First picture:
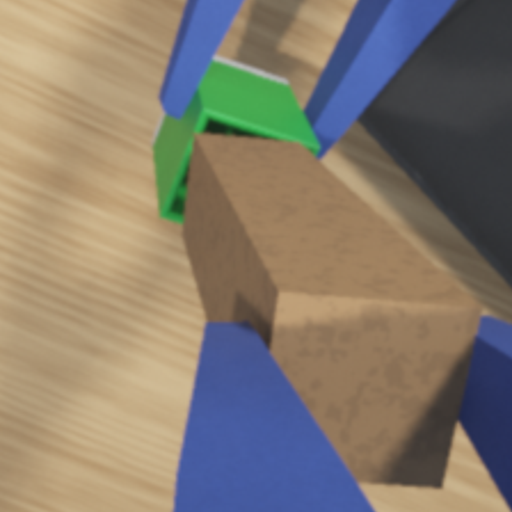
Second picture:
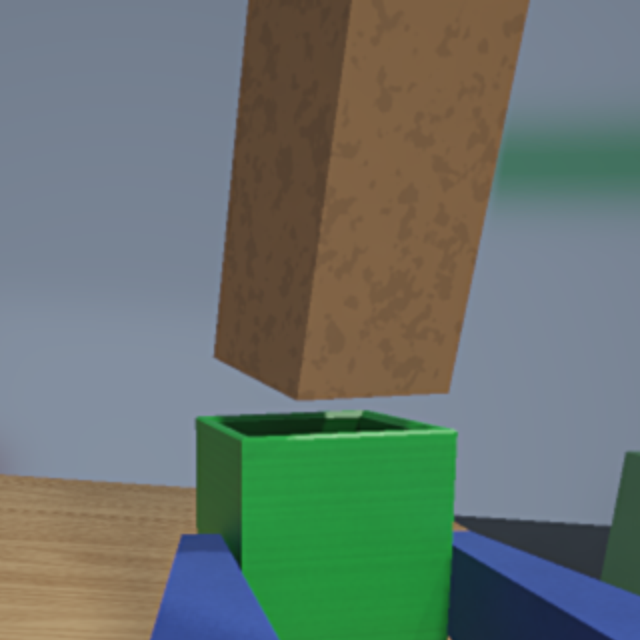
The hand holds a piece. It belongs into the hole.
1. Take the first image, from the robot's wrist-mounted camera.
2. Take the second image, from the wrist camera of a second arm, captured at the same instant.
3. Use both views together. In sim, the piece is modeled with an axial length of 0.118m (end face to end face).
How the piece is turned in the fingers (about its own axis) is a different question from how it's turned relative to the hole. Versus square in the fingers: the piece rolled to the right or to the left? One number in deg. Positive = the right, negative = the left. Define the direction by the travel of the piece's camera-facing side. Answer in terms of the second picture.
-6
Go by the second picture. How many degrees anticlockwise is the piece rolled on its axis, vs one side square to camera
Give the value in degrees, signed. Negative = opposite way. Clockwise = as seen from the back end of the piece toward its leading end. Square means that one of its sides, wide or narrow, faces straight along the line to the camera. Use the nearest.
+35
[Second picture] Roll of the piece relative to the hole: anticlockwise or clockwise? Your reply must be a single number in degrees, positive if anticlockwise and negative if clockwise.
+14
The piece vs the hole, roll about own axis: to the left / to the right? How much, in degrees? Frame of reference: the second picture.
right, 14°
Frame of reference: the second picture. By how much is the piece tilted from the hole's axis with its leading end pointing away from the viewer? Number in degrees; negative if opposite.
+10
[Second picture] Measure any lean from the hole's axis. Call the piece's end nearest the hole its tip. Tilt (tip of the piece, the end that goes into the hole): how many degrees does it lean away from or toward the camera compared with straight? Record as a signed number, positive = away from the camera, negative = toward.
10°
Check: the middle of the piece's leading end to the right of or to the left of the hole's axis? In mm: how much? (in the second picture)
right, 1.7 mm
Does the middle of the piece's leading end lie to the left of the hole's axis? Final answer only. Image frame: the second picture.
no
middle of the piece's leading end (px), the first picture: (239, 189)
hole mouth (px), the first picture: (238, 183)
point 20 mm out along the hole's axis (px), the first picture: (248, 218)
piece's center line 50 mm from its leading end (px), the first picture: (274, 246)
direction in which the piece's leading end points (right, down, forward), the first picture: [-0.02, -0.31, 0.95]
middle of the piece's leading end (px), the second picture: (324, 374)
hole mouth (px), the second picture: (312, 422)
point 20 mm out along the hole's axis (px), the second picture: (314, 295)
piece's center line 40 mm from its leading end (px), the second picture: (365, 97)
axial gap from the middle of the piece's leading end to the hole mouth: 7.7 mm
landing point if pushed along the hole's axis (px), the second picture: (323, 422)
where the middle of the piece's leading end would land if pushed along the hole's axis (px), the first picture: (236, 176)
